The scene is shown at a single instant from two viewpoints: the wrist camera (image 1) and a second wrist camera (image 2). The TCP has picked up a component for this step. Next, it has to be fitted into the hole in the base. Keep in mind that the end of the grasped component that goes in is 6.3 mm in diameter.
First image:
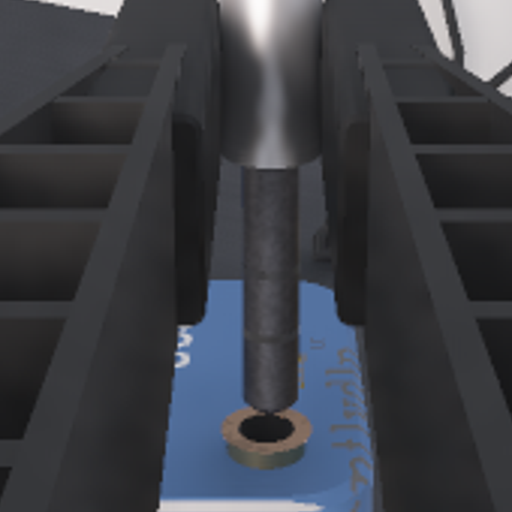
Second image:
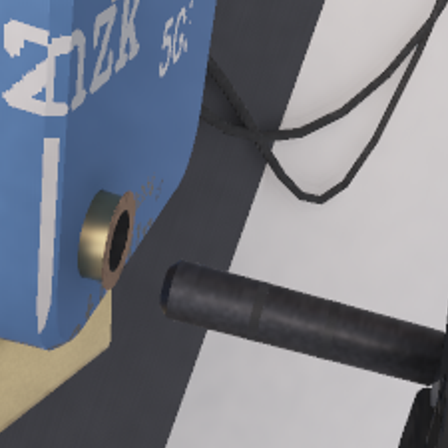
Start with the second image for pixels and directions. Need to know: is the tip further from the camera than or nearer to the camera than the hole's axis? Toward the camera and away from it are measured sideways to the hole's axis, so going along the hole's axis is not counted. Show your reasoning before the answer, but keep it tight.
The second image: tip at (166, 286), hole at (118, 240)
The first image: tip at (270, 403), hole at (266, 428)
Let g be the gap along the axis, d the offset away from the second image's camera, and s the offset downward in the second image
s ≈ 3.3 mm
In the second image it looks 5.3 mm out along the axis: 0.98 g + 0.21 d = 5.3
In the first image it looks 0.5 mm across the axis (right is positive): 0.52 d + 0.86 s = 0.5
Solving: g = 6.4 mm, d = -4.5 mm
Answer: nearer

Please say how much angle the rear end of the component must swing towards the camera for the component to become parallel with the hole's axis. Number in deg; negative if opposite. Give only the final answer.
0

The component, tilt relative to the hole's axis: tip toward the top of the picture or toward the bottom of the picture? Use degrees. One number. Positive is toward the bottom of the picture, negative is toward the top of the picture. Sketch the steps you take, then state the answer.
Tip at (166, 286)
20 mm back along its center line: (356, 337)
If it were straight, that would be at (356, 337)
The difference has a component of 0.1 px toward the top of the picture
At about 9.22 px/mm, that's 0.1 / 9.22 = 0.0 mm
Its rear end leans asin(0.0 / 20) = 0° that way
Answer: 0
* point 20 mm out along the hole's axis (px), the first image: (266, 272)
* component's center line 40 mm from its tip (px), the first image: (271, 62)
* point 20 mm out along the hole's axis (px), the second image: (305, 292)
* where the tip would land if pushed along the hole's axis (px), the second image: (101, 269)
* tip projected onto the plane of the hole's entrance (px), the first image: (270, 453)
